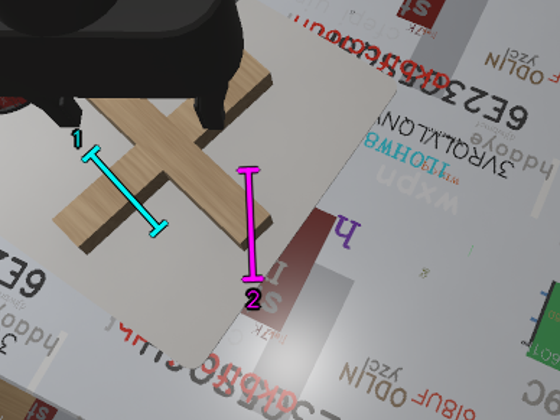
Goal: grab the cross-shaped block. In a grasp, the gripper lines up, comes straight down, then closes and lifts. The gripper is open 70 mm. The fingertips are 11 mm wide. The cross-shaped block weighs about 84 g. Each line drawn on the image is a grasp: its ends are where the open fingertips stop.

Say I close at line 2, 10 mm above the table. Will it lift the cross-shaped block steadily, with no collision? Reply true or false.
false
